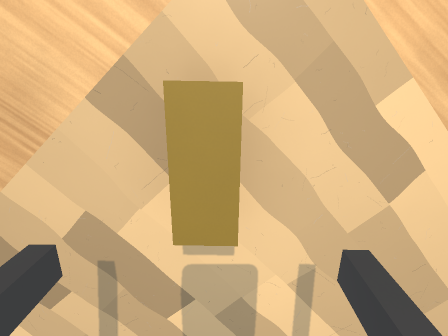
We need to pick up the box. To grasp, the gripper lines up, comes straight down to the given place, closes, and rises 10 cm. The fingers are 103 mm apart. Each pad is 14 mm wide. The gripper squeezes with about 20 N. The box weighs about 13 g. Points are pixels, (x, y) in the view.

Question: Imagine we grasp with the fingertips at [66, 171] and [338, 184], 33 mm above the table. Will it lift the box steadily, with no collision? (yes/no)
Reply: no
